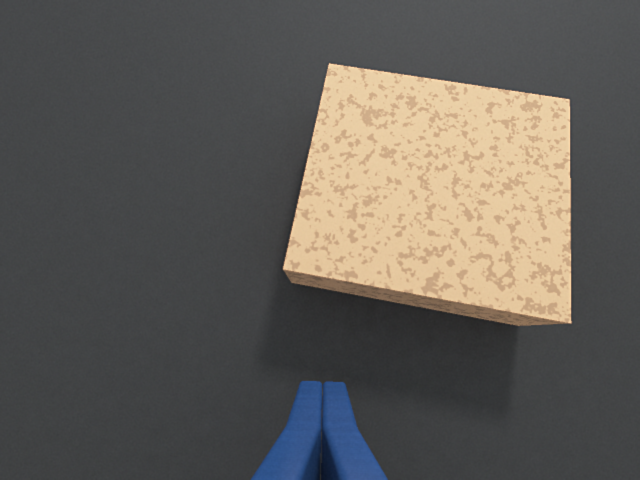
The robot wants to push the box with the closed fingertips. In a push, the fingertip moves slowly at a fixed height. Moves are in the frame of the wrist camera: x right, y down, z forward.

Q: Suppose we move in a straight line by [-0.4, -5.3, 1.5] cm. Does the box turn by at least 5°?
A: Yes

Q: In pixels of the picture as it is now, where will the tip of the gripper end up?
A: [309, 231]
